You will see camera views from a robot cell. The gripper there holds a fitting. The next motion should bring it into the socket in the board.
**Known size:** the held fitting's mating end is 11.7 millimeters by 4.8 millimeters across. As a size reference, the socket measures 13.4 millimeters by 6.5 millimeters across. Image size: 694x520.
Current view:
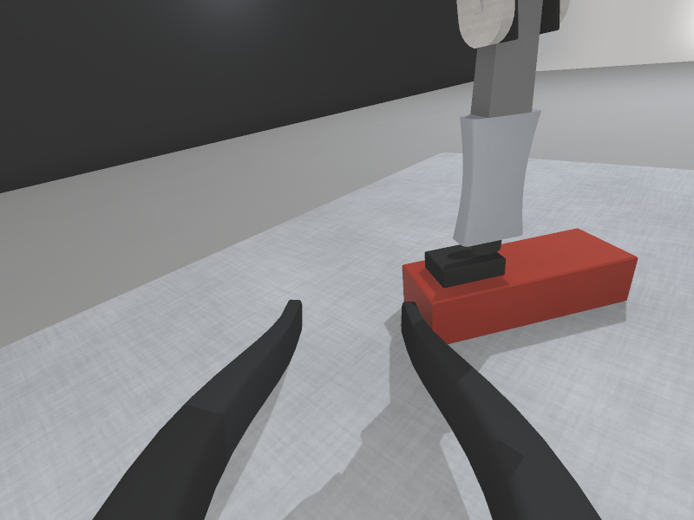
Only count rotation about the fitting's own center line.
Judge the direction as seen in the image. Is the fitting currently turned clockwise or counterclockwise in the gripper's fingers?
Clockwise

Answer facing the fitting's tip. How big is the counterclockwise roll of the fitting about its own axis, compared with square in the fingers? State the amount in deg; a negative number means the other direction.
12.7

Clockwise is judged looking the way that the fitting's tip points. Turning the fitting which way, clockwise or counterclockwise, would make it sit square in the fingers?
Counterclockwise

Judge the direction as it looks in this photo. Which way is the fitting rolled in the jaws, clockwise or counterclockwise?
Clockwise
